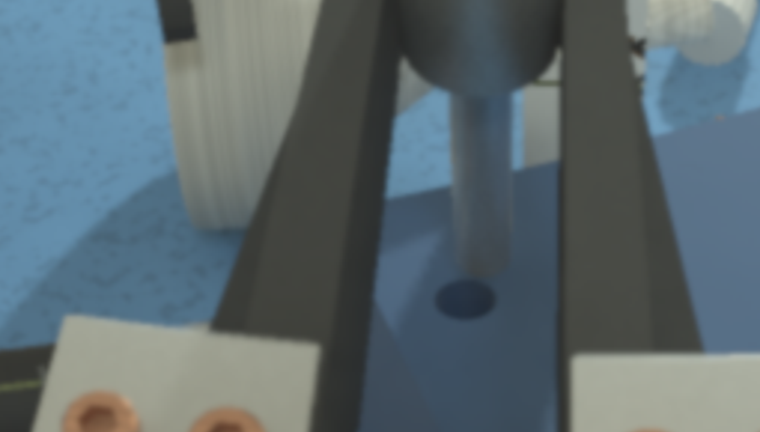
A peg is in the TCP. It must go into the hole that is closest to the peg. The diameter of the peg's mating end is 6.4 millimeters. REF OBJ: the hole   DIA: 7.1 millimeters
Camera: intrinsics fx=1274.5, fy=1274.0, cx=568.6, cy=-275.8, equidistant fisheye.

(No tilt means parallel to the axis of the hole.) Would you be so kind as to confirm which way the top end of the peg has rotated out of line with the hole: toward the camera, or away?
Toward
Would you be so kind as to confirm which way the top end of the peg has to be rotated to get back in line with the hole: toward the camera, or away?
Away
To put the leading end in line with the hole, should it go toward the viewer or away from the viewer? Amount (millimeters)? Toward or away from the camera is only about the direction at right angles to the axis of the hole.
2.9 mm toward
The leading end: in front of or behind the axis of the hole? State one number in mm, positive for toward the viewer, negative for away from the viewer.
-2.9
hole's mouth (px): (465, 299)
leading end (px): (483, 254)
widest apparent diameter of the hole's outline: 63 px
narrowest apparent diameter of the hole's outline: 40 px
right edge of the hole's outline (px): (496, 298)
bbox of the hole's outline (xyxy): [434, 279, 496, 320]
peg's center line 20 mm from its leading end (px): (481, 146)
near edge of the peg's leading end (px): (484, 277)
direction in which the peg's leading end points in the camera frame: [-0.04, 0.84, 0.53]
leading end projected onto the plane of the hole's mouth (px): (484, 282)
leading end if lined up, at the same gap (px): (464, 271)
